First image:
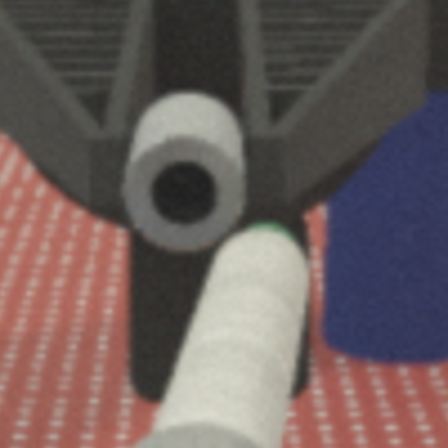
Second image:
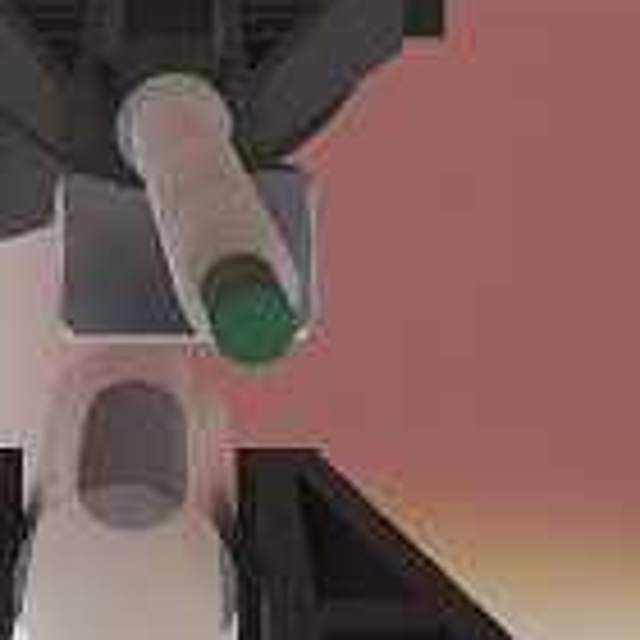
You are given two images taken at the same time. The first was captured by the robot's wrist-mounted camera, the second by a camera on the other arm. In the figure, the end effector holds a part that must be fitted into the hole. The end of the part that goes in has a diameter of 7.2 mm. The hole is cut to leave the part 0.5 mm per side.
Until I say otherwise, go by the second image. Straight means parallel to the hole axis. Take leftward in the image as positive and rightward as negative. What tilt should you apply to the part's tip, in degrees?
6°
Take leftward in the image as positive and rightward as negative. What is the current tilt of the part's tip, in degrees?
-6°
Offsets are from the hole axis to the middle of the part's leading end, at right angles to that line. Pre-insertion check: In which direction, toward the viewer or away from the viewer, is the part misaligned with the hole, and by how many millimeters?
Toward the viewer, 4.8 mm
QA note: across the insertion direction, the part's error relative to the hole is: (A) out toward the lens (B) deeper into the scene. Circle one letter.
A
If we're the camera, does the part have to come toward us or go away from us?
away from us
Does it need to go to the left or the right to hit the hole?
left
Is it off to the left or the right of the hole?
right
